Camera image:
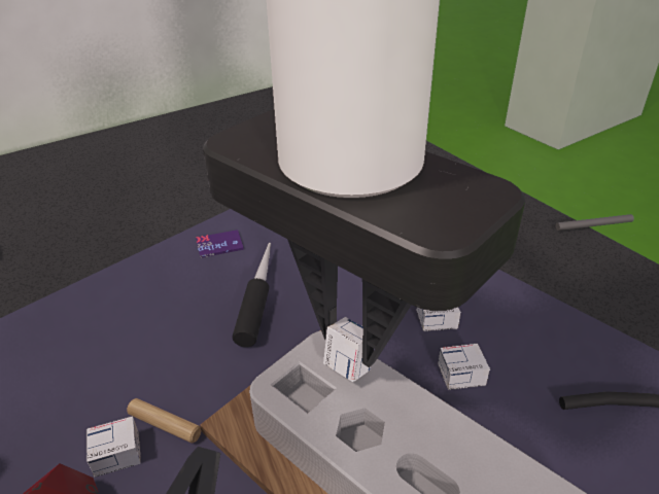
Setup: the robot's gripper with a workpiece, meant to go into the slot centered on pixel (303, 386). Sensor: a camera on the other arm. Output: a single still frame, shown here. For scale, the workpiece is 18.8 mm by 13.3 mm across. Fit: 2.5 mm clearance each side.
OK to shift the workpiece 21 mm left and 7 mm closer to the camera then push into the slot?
Not yet. Swing the workpiece's rear end 7° left and 10° closer to the camera, pivoting on its leading end. Then make that move, and slide it straight in.
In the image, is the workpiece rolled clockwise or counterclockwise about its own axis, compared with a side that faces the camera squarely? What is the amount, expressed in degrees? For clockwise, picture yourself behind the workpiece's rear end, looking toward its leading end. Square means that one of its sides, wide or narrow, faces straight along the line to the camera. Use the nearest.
34° clockwise
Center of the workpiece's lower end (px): (346, 367)
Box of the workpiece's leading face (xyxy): [323, 352, 370, 382]
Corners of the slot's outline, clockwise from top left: (272, 384), (299, 363), (334, 388), (307, 411)
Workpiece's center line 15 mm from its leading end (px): (350, 342)
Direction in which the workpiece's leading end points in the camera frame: [-0.09, 0.90, 0.44]
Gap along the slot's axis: 4 mm
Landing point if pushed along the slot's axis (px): (346, 373)
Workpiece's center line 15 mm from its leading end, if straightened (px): (346, 345)
